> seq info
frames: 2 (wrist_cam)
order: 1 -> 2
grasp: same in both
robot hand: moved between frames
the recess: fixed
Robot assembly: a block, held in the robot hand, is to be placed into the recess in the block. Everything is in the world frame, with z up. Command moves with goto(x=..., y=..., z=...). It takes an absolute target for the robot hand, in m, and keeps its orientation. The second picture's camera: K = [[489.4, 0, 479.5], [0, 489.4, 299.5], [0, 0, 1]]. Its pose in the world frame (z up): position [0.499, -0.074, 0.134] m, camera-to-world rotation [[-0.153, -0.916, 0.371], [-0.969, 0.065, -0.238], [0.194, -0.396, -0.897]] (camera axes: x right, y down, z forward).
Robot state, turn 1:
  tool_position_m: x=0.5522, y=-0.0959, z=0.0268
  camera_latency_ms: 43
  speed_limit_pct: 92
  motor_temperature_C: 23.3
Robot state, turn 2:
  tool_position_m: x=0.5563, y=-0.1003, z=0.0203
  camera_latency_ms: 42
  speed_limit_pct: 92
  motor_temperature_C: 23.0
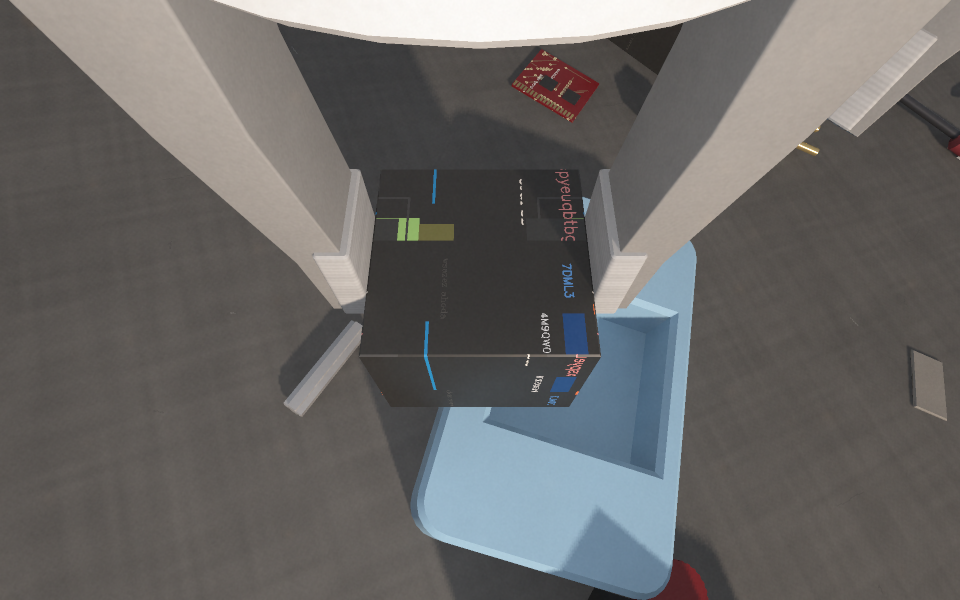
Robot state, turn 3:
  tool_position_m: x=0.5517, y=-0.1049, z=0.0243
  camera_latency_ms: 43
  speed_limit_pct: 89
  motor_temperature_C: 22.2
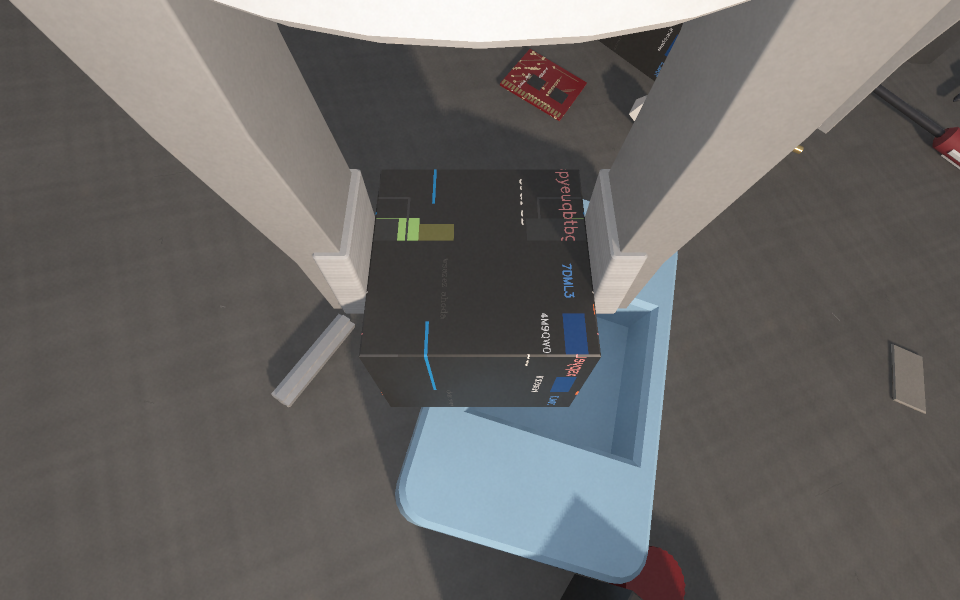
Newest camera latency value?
43 ms
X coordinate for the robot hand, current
0.5517
